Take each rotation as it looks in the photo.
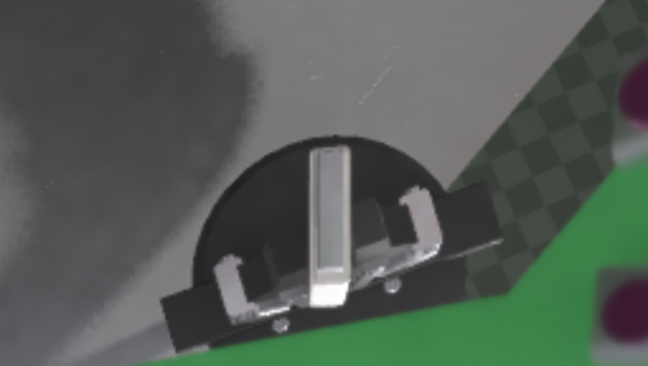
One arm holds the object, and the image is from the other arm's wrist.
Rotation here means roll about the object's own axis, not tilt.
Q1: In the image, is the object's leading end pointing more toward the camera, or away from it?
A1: toward

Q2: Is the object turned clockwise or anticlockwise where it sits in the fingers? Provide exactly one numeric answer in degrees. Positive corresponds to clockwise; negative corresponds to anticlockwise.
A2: 16

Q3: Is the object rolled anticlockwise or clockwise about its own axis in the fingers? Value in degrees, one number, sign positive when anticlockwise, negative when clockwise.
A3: -16
